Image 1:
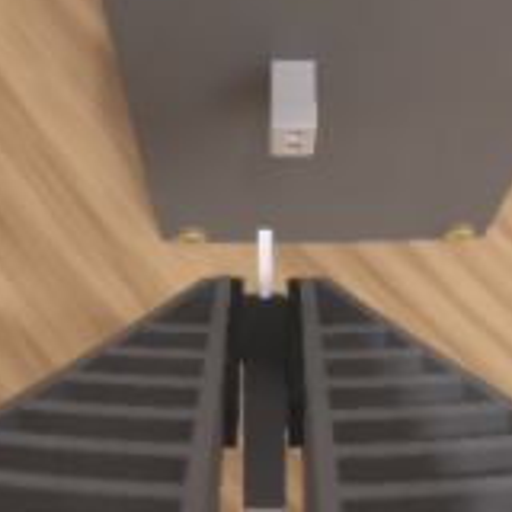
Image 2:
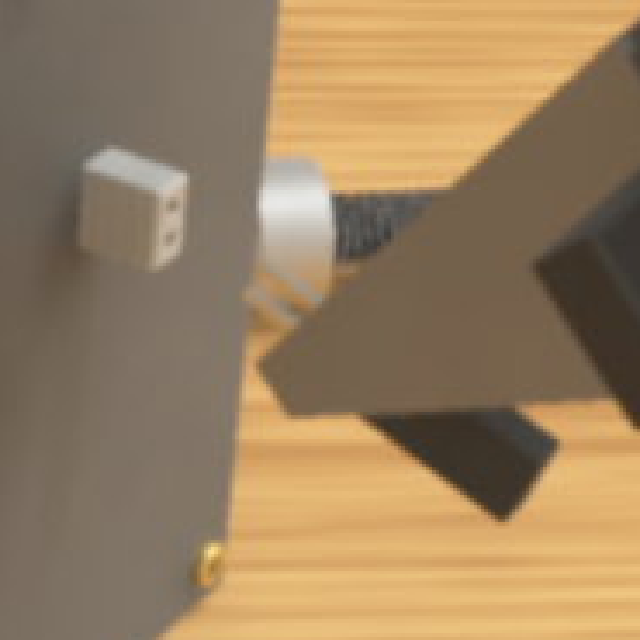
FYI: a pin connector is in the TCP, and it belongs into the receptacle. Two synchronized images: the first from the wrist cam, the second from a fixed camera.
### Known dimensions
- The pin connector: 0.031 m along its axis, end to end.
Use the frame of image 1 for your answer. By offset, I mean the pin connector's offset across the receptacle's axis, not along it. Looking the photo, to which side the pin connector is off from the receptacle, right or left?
Left
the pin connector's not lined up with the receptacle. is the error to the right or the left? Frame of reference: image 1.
to the left
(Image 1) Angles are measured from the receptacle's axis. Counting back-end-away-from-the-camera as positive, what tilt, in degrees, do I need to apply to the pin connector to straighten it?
-20.1 degrees
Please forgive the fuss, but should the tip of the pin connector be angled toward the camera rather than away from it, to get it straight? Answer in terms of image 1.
No
